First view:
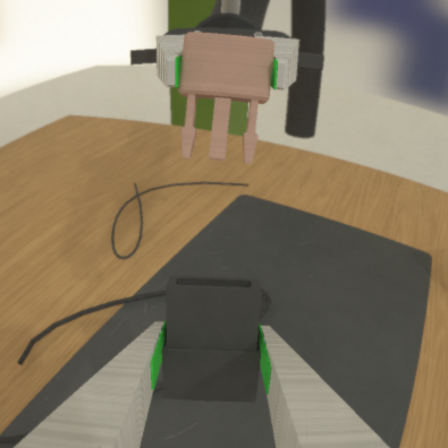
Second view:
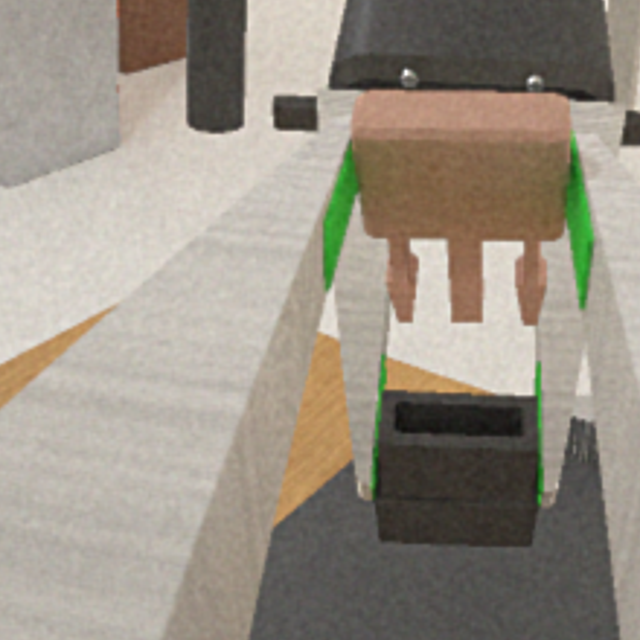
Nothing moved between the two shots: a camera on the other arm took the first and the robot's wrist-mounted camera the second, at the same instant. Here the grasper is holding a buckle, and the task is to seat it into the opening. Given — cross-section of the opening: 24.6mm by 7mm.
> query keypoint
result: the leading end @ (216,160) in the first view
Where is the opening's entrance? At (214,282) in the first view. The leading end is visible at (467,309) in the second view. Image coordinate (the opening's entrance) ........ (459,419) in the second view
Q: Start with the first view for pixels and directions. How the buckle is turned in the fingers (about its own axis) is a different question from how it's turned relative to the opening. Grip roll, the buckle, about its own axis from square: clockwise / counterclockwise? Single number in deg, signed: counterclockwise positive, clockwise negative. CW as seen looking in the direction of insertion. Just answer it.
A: 0

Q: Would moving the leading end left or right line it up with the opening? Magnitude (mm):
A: 1 mm right

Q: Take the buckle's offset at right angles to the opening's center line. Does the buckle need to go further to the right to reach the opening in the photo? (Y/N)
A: Y

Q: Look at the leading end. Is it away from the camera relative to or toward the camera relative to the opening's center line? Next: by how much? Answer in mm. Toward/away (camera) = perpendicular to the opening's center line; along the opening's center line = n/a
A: 4 mm away

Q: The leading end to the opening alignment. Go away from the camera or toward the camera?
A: toward

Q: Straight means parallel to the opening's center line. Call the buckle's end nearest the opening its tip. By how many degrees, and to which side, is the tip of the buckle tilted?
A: 3° to the left

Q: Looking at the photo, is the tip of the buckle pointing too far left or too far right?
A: It's pointing too far left.
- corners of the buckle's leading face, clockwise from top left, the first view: (181,157), (251,163), (250,163), (183,157)
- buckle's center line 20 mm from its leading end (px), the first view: (223,98)
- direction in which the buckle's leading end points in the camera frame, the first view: [-0.10, 0.93, 0.35]
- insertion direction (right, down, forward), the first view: [-0.05, 0.93, 0.36]
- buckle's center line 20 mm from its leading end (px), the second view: (464,221)
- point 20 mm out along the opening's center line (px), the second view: (461,359)
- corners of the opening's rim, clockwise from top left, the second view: (394,401), (524,406), (525,437), (392,432)
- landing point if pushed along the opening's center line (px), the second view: (462,437)
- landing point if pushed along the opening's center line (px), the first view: (212,278)
